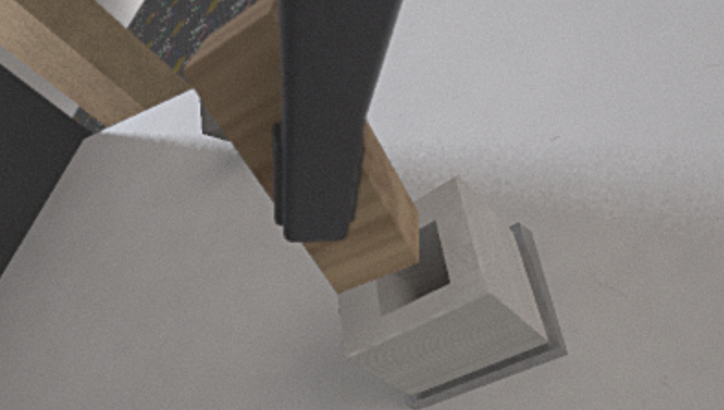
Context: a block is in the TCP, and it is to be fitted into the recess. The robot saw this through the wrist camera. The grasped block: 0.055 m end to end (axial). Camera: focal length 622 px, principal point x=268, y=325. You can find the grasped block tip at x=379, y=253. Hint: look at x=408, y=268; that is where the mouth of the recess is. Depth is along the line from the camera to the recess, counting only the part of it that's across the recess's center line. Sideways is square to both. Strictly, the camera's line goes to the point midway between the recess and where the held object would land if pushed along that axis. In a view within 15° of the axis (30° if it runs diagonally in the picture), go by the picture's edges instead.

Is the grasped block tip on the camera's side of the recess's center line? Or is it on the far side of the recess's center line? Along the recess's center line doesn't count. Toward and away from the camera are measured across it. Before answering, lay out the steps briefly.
Tip at x=379, y=253, recess at x=408, y=268
Gap along the axis ≈ 22.7 mm
Pushed straight in, it lands at x=434, y=295
Its miss has a component of 36.8 px towards the camera
Scale that way ≈ 3.01 px/mm
Offset = 36.8 / 3.01 = 12.2 mm
Answer: camera's side

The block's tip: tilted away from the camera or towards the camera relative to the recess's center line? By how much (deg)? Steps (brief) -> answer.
If it were straight, the block would be seen about 47° from end-on
It's seen about 60° from end-on
Its tail end leans 60 - 47 = 13° away from the camera, so its tip points towards the camera
Answer: 13 degrees towards

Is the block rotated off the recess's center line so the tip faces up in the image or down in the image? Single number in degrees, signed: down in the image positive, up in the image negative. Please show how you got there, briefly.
Tip at x=379, y=253
50 mm back along its center line: x=250, y=48
If it were straight, that would be at x=206, y=123
The difference has a component of 89.9 px up in the image
At about 5.95 px/mm, that's 89.9 / 5.95 = 15.1 mm
Its tail end leans asin(15.1 / 50) = 18° that way, so its tip points down in the image
Answer: 18

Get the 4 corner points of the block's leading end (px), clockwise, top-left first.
x=345, y=245, x=419, y=213, x=419, y=263, x=337, y=295

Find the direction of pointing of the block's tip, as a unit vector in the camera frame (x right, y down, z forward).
[0.55, 0.68, 0.49]

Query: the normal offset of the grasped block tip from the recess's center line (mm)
12.3
